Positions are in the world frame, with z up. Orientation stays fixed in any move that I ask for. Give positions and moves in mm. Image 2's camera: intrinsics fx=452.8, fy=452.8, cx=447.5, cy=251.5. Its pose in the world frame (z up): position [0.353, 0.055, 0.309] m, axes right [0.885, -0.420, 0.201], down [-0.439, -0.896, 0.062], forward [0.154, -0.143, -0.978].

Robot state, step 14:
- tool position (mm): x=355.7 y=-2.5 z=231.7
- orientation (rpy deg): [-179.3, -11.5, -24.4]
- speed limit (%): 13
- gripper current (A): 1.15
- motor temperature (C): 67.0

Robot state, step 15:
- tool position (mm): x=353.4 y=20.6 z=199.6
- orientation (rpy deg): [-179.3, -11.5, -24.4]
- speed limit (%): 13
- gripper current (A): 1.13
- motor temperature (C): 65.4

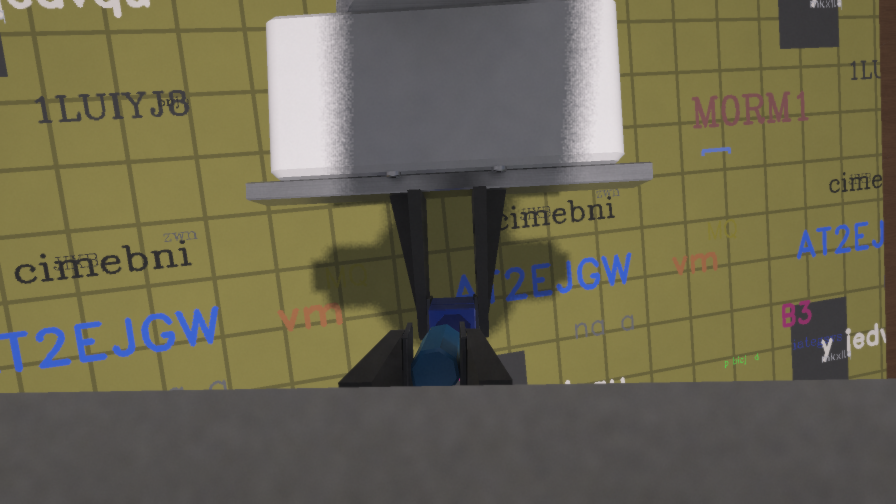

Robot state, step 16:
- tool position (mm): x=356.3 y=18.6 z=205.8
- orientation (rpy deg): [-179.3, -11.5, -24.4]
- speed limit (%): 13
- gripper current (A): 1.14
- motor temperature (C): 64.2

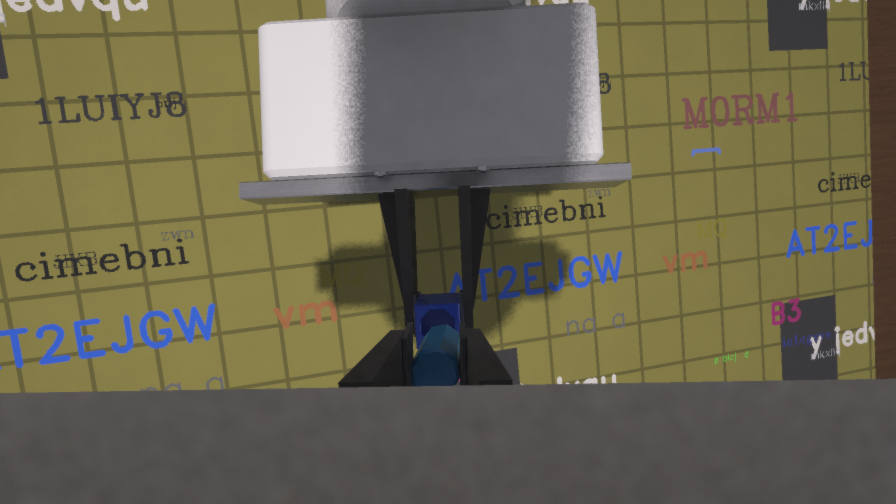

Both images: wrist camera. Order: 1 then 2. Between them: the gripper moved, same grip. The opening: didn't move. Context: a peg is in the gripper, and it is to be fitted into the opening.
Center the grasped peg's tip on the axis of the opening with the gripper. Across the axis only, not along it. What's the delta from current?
x=-1.9 y=1.3 z=-0.5
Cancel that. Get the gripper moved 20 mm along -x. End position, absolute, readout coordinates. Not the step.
x=336.3 y=18.6 z=205.8
